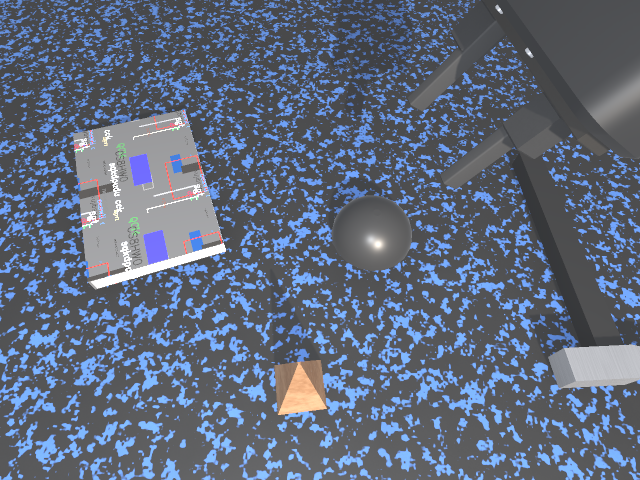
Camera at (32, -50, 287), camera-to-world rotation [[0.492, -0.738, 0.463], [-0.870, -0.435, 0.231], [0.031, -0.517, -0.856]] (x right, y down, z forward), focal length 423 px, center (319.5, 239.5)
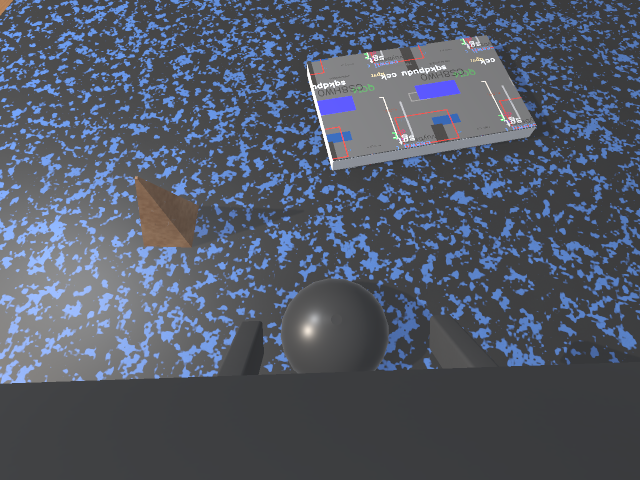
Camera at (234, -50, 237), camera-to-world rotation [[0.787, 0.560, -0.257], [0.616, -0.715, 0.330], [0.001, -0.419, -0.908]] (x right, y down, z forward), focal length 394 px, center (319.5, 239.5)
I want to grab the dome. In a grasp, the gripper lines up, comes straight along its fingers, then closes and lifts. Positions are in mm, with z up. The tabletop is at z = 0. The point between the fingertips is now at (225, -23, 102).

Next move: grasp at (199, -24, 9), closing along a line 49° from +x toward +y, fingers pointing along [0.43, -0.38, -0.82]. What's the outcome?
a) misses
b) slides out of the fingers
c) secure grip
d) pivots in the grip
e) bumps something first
e
